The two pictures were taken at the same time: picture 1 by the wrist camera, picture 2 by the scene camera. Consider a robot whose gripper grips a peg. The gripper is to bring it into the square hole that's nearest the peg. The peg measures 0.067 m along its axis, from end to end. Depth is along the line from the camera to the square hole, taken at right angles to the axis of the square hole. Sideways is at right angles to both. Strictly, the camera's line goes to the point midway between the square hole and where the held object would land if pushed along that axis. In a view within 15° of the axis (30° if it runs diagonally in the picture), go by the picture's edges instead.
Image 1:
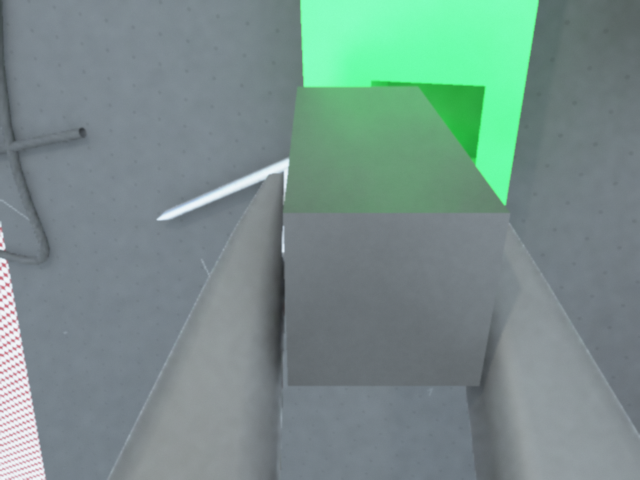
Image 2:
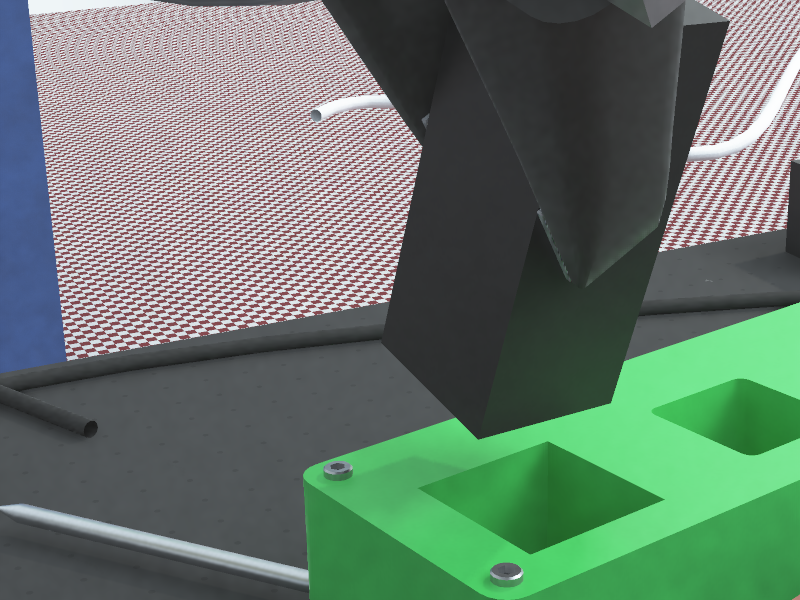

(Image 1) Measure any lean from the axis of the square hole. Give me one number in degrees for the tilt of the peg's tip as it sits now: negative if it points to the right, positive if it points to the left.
+14.2°

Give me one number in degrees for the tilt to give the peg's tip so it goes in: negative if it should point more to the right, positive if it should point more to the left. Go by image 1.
-14.2°

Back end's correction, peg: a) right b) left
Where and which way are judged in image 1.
b

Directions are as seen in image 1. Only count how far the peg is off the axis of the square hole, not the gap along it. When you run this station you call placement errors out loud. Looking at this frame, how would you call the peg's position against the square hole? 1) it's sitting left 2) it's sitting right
1

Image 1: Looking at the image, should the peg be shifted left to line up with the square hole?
No

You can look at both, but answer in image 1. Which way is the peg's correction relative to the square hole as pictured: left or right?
Right

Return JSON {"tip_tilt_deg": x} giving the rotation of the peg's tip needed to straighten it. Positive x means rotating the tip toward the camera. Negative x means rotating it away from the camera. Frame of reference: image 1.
{"tip_tilt_deg": 8.9}

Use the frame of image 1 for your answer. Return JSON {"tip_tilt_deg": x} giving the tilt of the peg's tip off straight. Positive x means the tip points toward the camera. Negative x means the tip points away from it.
{"tip_tilt_deg": -8.9}

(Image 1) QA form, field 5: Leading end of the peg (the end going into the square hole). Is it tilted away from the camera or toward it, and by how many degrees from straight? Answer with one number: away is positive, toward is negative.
8.9°
